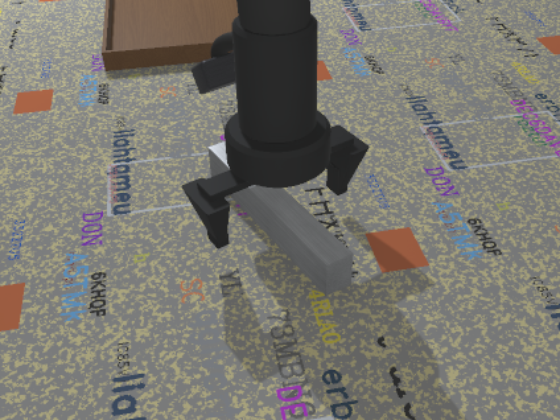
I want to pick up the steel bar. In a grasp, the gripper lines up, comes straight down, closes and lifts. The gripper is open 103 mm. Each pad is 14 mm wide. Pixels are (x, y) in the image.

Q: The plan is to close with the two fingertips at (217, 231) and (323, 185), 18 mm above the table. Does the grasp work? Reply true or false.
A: true
